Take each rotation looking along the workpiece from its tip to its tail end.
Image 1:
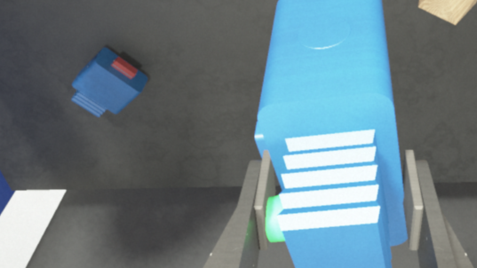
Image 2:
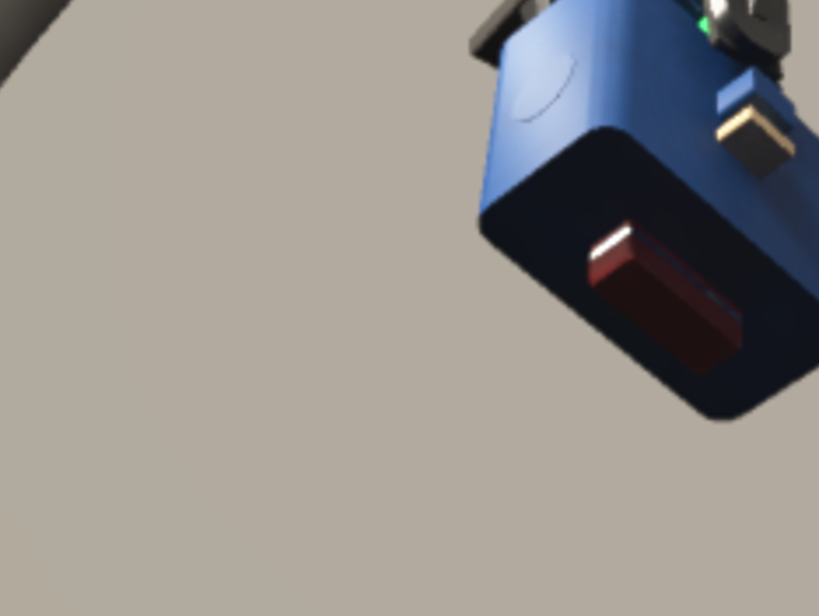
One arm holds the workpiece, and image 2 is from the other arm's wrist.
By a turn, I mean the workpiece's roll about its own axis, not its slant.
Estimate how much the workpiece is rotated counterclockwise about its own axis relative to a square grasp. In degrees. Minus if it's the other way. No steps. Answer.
-9
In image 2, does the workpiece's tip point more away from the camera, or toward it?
Toward
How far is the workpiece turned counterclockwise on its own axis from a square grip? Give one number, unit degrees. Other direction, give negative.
-9
